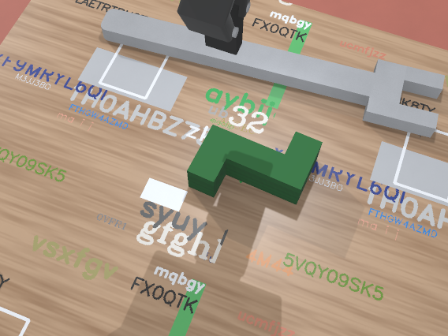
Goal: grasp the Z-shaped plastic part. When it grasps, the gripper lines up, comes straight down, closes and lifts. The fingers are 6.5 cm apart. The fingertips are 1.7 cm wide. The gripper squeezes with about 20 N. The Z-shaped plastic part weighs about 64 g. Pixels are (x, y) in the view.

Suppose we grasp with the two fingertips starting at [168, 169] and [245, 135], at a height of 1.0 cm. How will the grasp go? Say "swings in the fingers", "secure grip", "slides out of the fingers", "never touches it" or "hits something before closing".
slides out of the fingers
